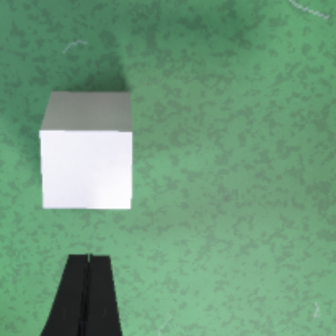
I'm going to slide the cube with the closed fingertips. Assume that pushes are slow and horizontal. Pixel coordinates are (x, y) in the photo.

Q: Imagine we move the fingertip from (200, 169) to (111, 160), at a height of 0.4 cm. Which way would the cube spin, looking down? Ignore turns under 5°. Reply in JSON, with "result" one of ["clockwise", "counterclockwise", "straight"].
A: {"result": "clockwise"}
